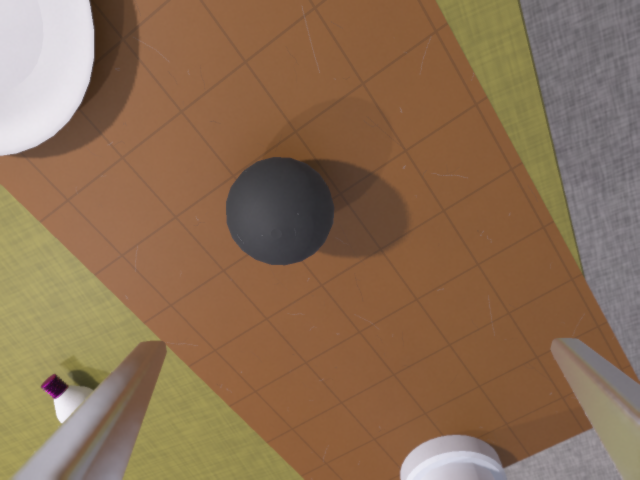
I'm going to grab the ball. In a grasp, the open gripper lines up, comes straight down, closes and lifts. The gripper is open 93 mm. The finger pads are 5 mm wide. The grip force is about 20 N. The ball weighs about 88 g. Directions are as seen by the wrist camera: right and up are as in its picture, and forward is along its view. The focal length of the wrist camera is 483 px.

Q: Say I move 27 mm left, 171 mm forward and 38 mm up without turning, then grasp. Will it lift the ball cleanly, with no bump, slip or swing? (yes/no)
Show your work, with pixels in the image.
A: Open fingertips: (212, 219) and (368, 219)
Their height above the table: 41 mm
Way in: clear.
The fingers overlap it by 25 mm from their tips.
Width at the pads: 62 mm
Once gripped, the pads press on it about 10° from head-on.
Weight: about 88 g
Center of mass: (280, 211), 2 mm horizontally from the middle of where it's gripped
The pads can hold that.
Answer: yes
